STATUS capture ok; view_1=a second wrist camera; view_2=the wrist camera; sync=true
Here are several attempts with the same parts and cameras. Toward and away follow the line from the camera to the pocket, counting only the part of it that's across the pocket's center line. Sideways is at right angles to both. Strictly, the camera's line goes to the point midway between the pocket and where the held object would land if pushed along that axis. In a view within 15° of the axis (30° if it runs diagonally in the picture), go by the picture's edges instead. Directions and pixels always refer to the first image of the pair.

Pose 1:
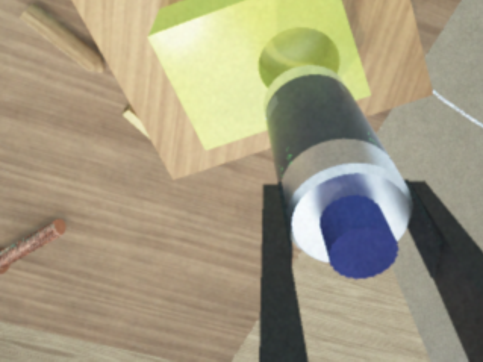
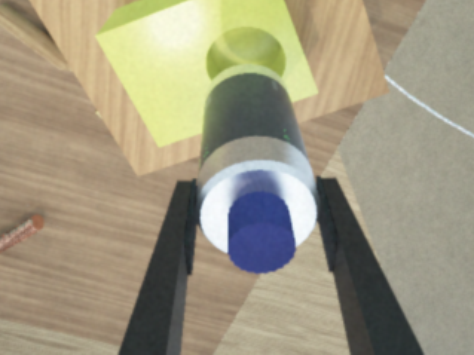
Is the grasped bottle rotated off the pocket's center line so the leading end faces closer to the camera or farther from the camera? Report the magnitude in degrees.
Farther, 1 deg
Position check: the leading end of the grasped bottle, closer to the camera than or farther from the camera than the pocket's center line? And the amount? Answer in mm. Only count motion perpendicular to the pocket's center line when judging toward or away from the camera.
Farther, 8.0 mm
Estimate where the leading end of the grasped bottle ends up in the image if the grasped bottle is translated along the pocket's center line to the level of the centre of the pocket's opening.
(297, 78)

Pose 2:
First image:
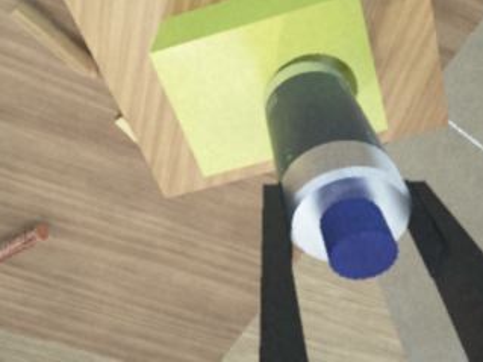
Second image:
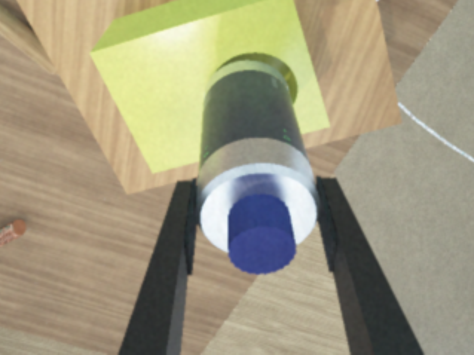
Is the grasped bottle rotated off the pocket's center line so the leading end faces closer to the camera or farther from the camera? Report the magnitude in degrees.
Closer, 1 deg
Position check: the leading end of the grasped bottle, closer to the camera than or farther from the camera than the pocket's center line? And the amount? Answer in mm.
Farther, 0.7 mm
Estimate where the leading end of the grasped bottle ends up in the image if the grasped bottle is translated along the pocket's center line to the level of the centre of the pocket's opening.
(305, 96)
